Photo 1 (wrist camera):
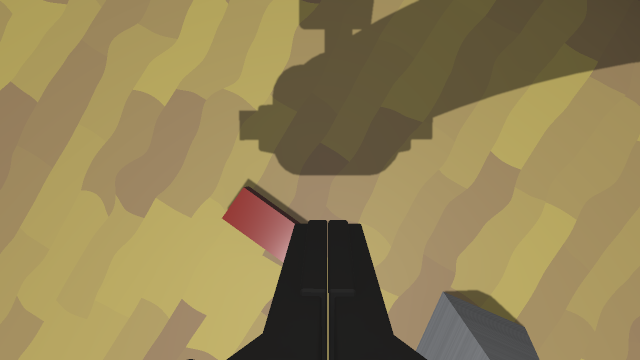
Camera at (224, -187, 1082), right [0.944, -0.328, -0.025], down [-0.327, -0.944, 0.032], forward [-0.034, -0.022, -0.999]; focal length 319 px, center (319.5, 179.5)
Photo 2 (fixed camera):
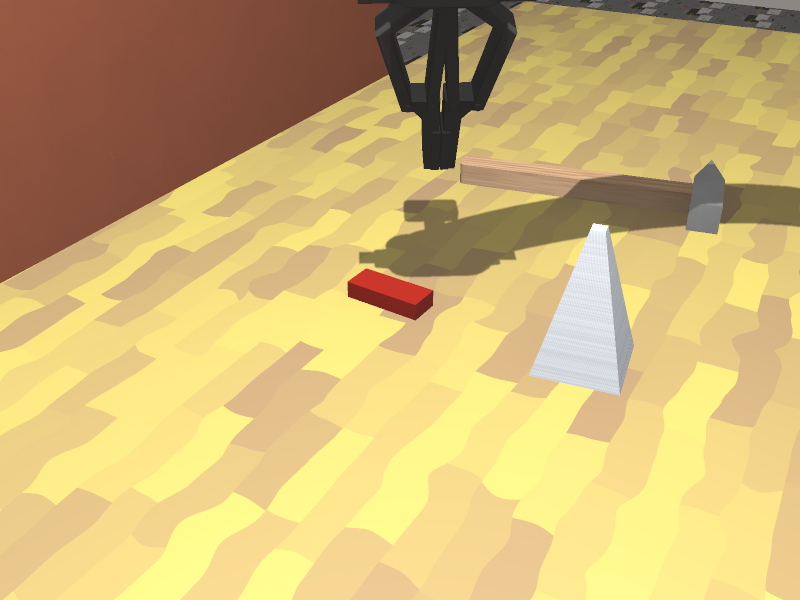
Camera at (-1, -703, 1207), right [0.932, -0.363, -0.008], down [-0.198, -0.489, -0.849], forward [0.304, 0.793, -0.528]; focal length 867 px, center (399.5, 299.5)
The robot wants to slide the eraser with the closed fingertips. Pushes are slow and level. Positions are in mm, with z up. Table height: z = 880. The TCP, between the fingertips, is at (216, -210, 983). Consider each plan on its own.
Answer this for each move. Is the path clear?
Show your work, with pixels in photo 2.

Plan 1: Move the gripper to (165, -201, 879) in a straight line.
Path of the gripper's tip: (438, 159) to (366, 299)
Height above the table: 103 mm to -1 mm
After 97 mm, a finger hits the eraser at (370, 290).
Answer: No

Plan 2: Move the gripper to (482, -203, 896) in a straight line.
Path of the gripper's tip: (438, 159) to (732, 206)
Height above the table: 103 mm to 16 mm
After 247 mm, a finger hits the hammer at (718, 206).
Answer: No

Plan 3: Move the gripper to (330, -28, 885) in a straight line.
Path of the gripper's tip: (438, 159) to (472, 167)
Height above the table: 103 mm to 5 mm
After 205 mm, a finger hits the hammer at (480, 167).
Answer: No
